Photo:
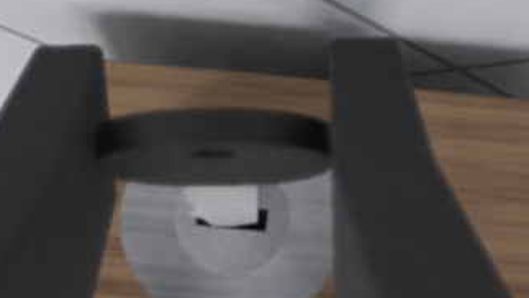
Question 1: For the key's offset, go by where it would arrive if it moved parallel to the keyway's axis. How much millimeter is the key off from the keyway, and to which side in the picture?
0.9 mm to the left
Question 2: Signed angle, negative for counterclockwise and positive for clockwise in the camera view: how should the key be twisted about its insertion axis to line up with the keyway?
7°
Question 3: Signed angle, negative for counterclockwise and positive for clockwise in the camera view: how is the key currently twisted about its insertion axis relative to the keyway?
-7°
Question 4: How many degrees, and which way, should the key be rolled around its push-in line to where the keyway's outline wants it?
7° clockwise.
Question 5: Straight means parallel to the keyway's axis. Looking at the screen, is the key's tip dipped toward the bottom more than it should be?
No
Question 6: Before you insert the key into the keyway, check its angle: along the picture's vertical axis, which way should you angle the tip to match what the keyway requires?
Down
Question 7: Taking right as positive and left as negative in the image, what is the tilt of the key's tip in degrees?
-3°
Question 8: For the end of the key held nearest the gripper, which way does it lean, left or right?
right
